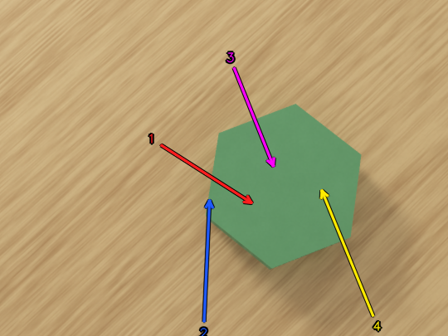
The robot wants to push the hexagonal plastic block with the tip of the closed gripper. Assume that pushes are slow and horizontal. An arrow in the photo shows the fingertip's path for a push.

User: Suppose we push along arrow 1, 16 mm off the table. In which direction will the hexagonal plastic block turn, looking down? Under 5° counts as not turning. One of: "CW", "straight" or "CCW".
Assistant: CCW

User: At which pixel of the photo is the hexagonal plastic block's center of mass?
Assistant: [282, 187]

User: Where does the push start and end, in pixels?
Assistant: From [161, 145] to [251, 202]
